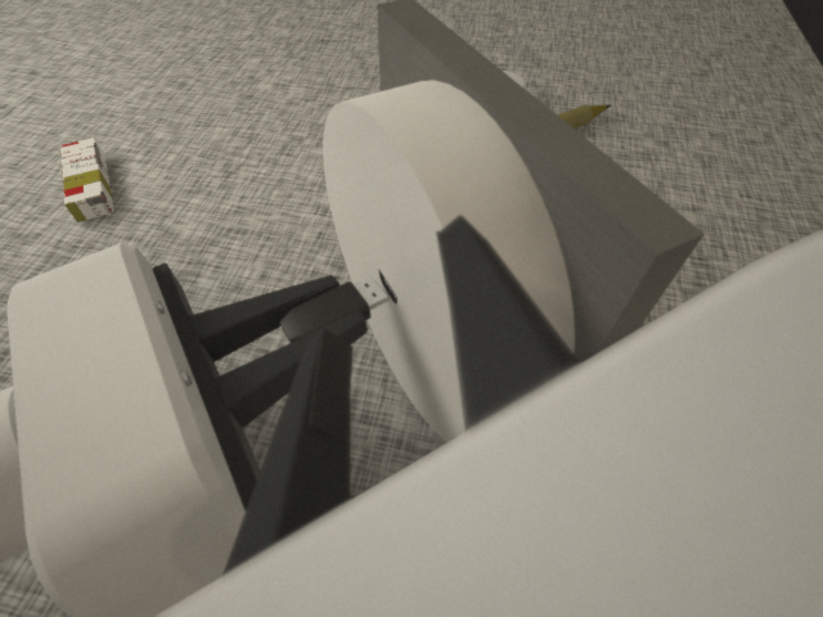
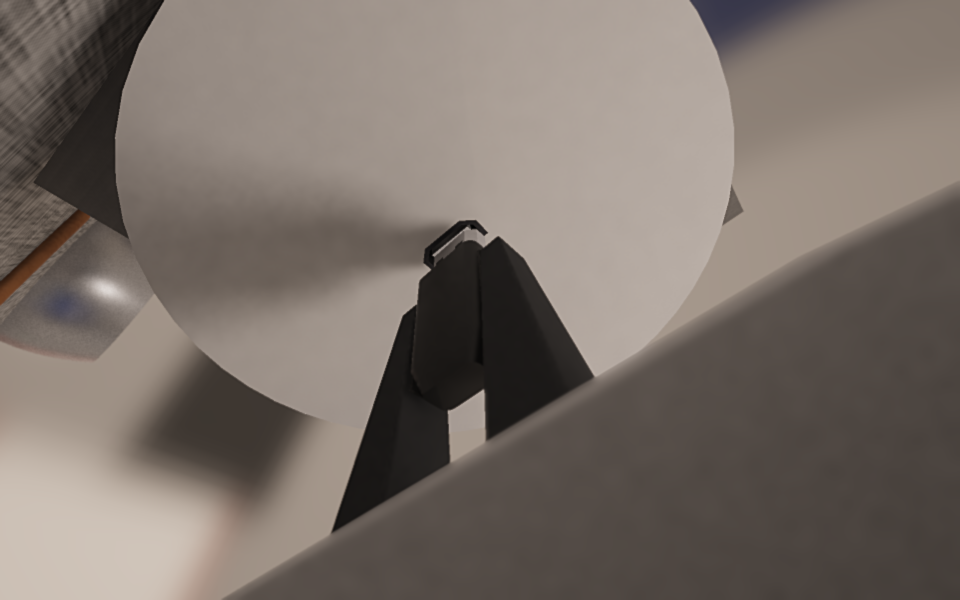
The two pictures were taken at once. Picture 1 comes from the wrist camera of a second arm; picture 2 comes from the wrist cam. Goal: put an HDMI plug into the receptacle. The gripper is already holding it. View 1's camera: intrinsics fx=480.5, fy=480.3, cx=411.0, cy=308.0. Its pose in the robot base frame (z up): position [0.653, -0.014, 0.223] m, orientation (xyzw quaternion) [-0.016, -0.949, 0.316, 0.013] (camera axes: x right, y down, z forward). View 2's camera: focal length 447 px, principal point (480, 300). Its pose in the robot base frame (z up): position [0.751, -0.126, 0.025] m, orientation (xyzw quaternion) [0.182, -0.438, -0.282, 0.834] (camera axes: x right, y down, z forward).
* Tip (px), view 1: (380, 289)
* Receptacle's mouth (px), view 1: (388, 288)
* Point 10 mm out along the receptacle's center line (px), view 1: (365, 296)
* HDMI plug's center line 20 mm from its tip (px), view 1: (336, 311)
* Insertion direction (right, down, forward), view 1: [0.89, -0.36, 0.29]
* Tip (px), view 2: (456, 248)
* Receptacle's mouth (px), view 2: (451, 244)
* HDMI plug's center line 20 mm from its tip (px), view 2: (457, 304)
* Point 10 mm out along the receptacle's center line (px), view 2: (456, 268)
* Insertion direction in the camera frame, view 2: [-0.14, -0.61, 0.78]
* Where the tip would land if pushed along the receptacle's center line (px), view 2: (454, 242)
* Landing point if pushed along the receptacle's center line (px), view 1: (387, 286)

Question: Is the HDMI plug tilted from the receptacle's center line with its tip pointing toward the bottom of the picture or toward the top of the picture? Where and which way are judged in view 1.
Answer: Up

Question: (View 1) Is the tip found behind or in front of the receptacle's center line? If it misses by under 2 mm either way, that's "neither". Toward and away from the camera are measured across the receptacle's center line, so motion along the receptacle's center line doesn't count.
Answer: neither

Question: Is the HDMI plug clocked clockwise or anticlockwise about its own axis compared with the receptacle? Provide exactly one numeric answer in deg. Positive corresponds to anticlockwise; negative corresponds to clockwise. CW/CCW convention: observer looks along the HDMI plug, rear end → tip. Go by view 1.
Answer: 4.6

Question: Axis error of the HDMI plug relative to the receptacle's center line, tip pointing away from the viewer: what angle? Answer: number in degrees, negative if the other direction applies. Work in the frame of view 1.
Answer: 0.9

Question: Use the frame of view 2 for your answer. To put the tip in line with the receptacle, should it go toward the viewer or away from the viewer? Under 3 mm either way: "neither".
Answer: neither

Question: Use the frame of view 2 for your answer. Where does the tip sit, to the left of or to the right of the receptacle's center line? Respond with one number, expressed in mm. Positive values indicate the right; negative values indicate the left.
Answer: 0.8

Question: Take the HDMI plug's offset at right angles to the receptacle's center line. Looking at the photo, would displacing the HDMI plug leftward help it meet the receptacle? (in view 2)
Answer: Yes
